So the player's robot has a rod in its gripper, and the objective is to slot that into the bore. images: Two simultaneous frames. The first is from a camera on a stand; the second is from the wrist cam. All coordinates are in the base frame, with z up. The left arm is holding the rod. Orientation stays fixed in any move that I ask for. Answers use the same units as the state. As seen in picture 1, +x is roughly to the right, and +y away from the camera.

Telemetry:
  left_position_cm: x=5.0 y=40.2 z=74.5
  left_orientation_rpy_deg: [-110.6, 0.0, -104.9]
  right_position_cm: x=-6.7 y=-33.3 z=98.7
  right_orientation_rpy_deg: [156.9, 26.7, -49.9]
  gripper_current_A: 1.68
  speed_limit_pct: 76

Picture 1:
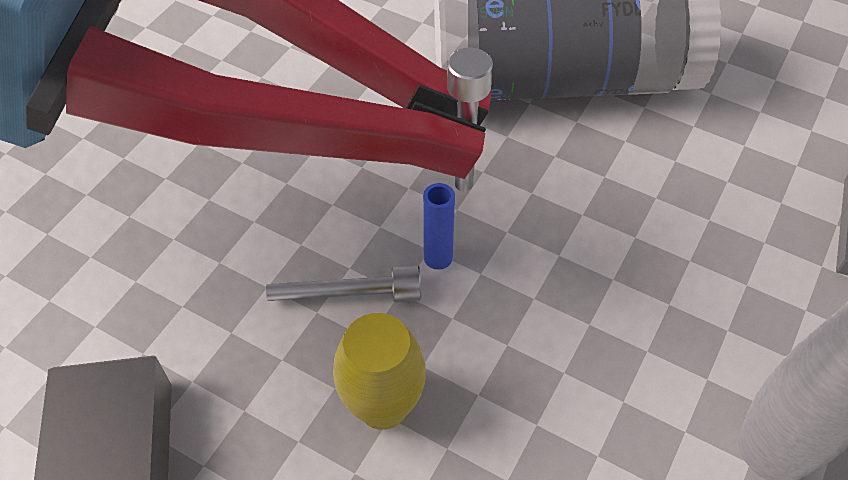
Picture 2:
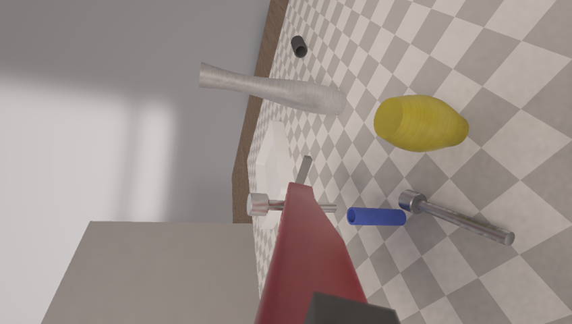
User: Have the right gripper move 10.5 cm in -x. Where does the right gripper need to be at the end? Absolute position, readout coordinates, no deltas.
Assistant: x=-17.2 y=-33.3 z=98.7
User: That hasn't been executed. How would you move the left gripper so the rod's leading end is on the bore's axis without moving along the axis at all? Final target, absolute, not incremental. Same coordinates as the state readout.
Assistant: x=4.2 y=40.4 z=74.5
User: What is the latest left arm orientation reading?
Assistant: [-110.6, 0.0, -104.9]
